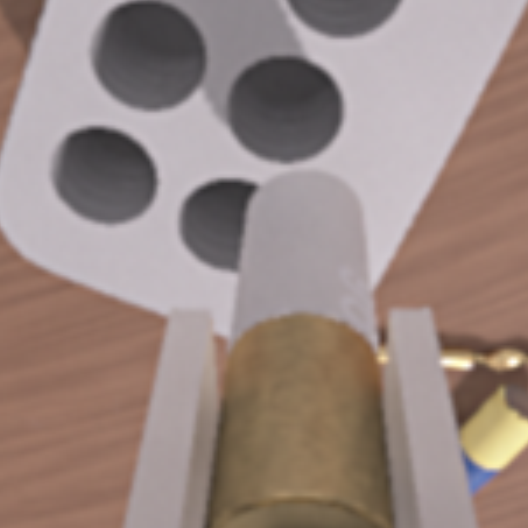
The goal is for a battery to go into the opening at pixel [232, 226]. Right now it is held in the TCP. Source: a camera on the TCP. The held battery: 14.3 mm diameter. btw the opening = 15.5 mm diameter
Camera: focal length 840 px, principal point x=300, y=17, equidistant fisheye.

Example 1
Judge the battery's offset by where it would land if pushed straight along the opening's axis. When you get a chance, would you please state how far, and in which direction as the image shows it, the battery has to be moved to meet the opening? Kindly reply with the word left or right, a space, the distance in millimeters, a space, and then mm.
left 9 mm

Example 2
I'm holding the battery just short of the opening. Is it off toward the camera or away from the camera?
It's off toward the camera.

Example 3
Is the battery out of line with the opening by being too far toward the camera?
Yes
